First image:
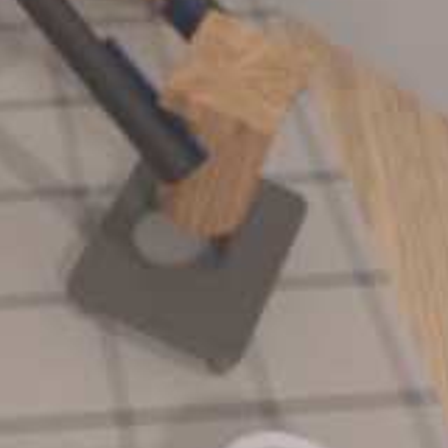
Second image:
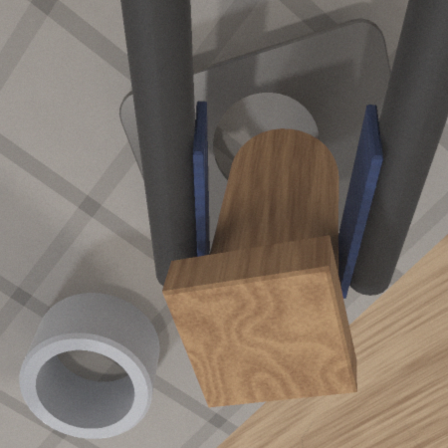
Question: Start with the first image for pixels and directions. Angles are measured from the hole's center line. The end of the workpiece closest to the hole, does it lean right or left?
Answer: It leans left.
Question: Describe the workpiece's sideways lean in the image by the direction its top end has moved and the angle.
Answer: Right, 3°
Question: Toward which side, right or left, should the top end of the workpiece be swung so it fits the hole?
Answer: left
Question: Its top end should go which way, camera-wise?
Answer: Away from the camera.
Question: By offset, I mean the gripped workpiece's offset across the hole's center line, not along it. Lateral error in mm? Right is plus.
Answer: 3.3 mm
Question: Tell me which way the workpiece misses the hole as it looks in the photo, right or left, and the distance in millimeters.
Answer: Right, 3.3 millimeters
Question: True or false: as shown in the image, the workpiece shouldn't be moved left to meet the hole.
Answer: False
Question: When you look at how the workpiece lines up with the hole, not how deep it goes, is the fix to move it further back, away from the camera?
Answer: No
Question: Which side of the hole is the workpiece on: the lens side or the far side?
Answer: the far side
